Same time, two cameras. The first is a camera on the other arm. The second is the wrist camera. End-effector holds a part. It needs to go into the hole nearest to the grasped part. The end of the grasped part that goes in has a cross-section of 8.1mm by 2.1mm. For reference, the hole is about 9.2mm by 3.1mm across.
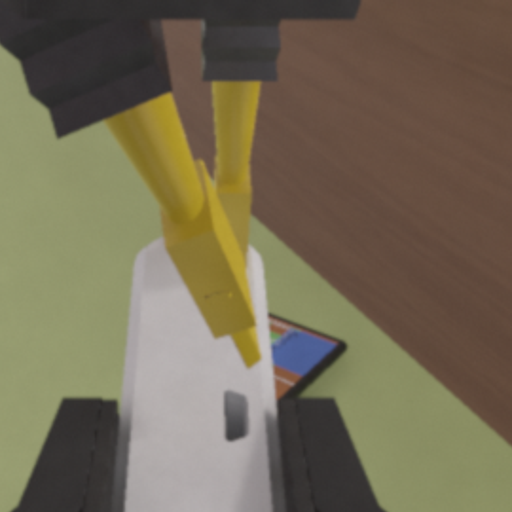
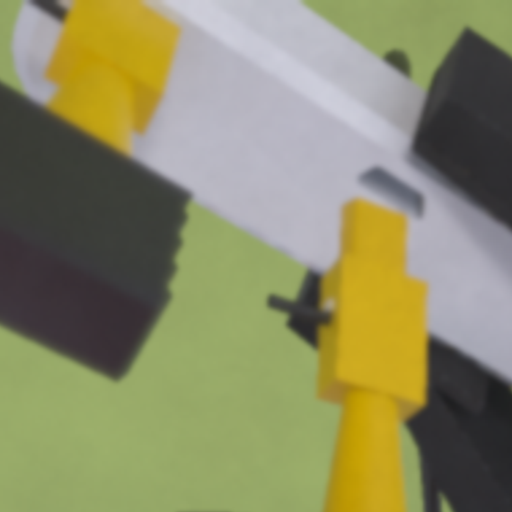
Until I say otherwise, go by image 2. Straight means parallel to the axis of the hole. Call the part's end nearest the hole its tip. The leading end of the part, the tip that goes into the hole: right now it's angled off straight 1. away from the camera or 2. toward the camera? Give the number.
2
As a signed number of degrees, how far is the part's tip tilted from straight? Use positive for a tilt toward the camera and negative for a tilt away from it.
+23°
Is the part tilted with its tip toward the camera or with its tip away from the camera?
It's tilted 23° with its tip toward the camera.
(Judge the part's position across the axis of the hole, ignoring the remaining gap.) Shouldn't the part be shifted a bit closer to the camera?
No
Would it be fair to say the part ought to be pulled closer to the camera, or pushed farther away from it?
pushed
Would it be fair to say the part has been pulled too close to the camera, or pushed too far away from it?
pulled
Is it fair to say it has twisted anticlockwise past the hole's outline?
Yes
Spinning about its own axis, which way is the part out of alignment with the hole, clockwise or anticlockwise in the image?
It's out anticlockwise.
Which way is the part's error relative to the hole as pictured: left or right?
Left
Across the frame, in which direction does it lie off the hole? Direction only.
left
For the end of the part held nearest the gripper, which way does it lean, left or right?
left
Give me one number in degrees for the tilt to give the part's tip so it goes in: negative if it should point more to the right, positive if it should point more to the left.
+2°
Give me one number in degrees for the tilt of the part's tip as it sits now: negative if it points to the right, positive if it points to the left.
-2°
